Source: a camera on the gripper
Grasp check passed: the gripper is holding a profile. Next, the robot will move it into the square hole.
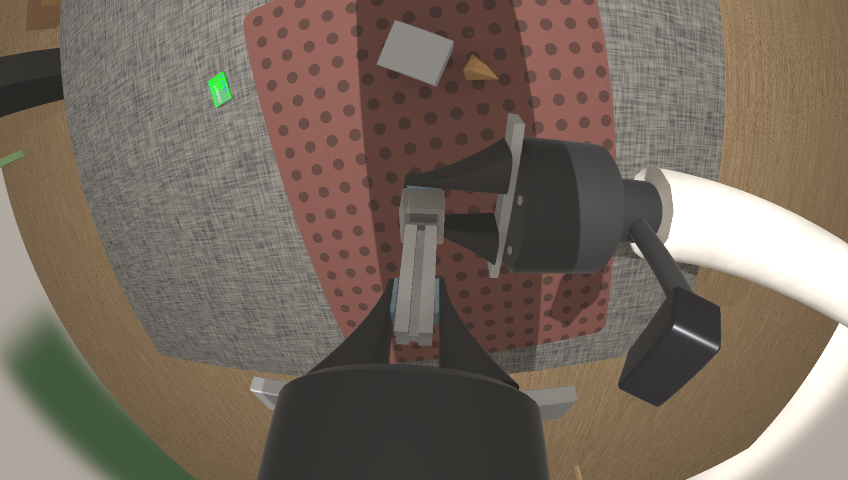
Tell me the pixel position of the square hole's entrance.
(421, 227)
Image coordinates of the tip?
(421, 234)
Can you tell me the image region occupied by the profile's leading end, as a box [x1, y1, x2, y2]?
[405, 224, 437, 244]
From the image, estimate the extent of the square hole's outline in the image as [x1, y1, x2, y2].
[406, 214, 437, 239]
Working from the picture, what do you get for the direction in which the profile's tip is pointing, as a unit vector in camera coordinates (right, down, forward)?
[0.05, -0.78, 0.62]
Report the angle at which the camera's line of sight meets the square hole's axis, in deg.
37°
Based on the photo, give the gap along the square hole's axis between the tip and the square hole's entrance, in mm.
12.3 mm
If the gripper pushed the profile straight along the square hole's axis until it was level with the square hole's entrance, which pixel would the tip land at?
(422, 220)
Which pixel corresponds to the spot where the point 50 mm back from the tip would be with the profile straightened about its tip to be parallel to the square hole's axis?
(416, 316)
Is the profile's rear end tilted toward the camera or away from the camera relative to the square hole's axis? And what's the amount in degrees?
away, 13°
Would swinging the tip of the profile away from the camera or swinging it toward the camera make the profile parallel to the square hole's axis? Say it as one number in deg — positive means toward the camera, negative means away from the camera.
-13
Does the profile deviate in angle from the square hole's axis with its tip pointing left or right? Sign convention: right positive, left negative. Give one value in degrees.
0
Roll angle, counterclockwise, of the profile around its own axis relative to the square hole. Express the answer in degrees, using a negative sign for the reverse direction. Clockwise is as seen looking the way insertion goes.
-1
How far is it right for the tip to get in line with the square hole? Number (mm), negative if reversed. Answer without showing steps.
0.0
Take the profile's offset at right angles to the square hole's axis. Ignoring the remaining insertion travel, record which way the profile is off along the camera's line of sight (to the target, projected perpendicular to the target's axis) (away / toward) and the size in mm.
Toward, 4.4 mm
